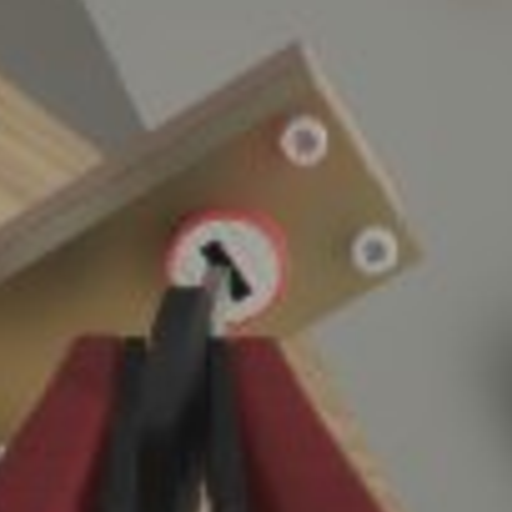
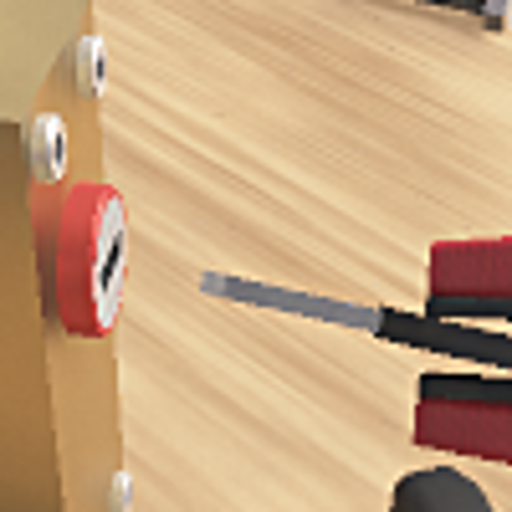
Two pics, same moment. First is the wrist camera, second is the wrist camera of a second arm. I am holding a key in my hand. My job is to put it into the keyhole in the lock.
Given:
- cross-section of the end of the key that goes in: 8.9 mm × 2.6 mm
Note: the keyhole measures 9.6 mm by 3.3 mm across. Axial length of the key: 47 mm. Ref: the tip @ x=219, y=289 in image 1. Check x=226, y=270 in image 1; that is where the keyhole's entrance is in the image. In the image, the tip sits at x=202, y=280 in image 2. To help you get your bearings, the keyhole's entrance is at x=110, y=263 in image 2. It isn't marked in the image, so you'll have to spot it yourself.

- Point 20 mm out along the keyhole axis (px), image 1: x=224, y=323
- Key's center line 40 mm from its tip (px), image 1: x=168, y=453
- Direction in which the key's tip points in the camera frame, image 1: [0.14, -0.26, 0.96]
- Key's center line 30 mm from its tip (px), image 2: x=452, y=338
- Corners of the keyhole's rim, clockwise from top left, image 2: x=118, y=229, x=120, y=254, x=101, y=298, x=99, y=273
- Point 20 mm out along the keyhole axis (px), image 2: x=277, y=282
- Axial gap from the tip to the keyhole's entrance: 11.4 mm
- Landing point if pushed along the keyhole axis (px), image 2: x=107, y=270
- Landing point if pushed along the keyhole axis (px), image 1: x=220, y=261
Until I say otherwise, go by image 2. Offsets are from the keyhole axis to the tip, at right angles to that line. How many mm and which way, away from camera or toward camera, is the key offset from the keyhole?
1.3 mm toward the camera.
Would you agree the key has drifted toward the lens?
Yes
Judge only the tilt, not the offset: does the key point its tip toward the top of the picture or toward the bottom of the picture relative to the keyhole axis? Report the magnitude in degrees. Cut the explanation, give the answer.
Up, 6°
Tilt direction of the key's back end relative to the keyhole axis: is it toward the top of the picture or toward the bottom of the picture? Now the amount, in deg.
Down, 6°
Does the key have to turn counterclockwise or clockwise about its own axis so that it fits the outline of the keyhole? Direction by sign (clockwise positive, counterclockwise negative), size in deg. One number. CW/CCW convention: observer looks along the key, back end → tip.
-33
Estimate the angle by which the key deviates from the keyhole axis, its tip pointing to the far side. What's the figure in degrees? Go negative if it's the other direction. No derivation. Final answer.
-4
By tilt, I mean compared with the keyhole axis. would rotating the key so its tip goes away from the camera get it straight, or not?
yes
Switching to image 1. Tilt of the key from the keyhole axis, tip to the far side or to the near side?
Near side
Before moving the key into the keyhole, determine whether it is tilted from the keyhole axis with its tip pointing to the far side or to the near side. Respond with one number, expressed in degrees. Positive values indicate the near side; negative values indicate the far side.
4
